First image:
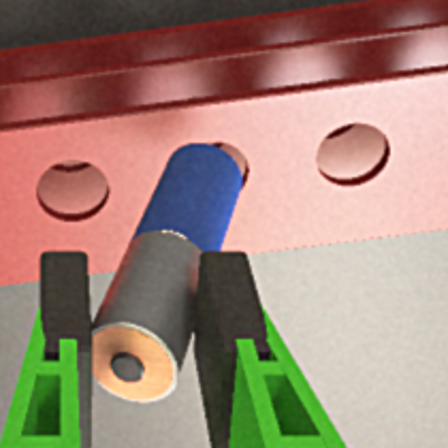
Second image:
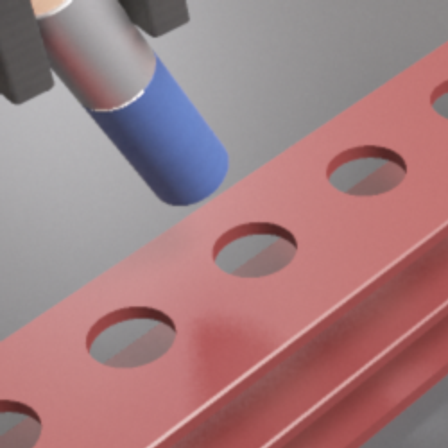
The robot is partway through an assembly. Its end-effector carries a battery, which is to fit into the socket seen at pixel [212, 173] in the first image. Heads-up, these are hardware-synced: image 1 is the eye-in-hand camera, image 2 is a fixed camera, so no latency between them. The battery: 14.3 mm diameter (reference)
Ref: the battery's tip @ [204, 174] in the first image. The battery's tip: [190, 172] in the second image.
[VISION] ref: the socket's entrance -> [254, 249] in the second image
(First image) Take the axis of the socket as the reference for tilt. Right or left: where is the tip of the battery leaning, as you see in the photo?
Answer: right

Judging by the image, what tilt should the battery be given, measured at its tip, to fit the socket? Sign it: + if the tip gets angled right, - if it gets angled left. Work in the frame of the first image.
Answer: -20.9°

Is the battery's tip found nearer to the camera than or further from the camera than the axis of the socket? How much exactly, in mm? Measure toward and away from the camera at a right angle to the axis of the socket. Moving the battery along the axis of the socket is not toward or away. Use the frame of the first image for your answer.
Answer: nearer, 10.0 mm

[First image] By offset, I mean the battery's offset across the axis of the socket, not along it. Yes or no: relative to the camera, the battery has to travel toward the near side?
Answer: No
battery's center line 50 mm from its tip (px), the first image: [128, 364]
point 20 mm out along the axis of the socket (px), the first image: [230, 233]
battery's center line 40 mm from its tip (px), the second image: [74, 23]
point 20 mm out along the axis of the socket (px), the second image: [239, 159]
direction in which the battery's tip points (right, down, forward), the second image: [0.23, 0.43, 0.87]
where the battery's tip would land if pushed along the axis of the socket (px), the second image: [203, 235]
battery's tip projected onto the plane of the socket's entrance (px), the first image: [192, 134]
